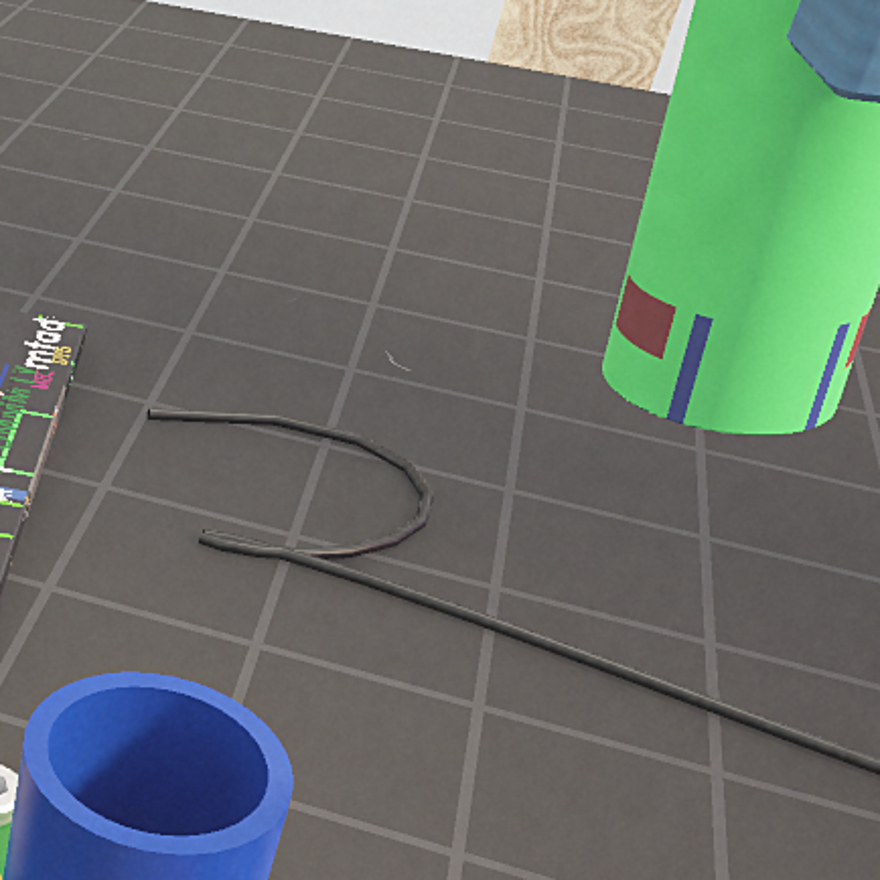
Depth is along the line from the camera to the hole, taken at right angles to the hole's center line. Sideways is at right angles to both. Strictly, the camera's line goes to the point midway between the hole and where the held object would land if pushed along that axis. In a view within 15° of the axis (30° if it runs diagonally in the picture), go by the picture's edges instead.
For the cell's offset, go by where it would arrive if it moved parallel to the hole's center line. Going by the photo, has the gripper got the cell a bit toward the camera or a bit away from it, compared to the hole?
A bit away from the camera, 24.7 mm.

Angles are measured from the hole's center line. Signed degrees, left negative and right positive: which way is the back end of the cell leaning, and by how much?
-5°

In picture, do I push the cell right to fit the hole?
No
